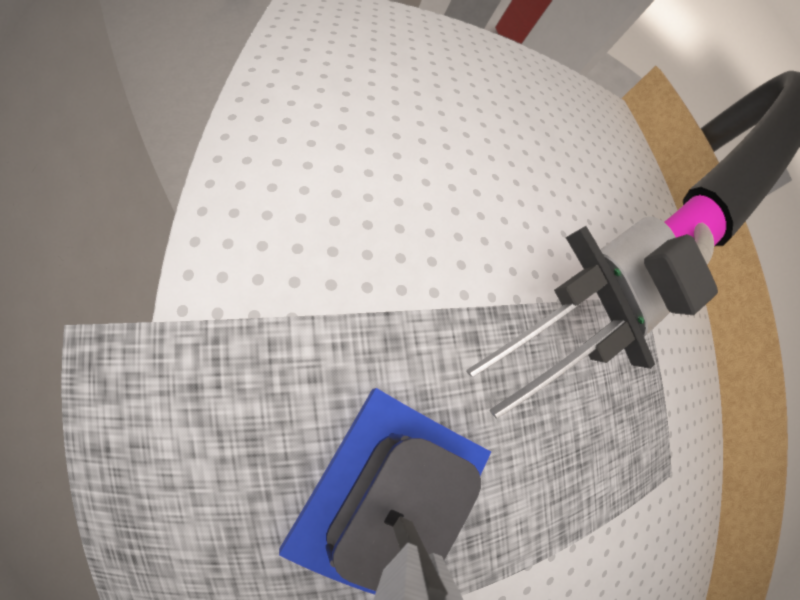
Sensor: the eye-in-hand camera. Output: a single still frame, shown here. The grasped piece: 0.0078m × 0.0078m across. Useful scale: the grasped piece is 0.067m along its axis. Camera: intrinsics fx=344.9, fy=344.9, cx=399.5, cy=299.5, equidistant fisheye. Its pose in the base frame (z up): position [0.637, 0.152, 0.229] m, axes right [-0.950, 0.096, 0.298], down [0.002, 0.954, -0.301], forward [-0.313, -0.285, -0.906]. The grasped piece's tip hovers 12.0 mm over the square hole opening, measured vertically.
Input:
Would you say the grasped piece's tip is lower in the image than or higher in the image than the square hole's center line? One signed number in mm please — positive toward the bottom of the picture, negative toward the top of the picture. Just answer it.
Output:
0
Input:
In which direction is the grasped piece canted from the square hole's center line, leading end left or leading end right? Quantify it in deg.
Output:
9 deg right
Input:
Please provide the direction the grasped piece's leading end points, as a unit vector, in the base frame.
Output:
[-0.17, -0.07, -0.98]
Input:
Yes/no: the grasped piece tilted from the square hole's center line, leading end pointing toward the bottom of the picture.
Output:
No
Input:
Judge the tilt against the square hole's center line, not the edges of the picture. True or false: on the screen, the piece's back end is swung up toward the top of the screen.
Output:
False
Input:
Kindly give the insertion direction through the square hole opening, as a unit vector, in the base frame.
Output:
[0.00, 0.00, -1.00]
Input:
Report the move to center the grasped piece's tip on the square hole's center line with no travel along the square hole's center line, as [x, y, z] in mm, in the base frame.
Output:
[1.0, 0.1, 0.0]
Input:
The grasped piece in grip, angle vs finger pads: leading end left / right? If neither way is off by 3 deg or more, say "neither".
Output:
neither
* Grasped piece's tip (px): (402, 524)
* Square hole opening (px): (394, 518)
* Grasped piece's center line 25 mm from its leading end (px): (411, 546)
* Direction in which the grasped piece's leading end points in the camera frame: [-0.14, 0.23, 0.96]
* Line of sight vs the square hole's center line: 24 deg
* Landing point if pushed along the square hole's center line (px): (395, 518)
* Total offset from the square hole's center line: 1 mm
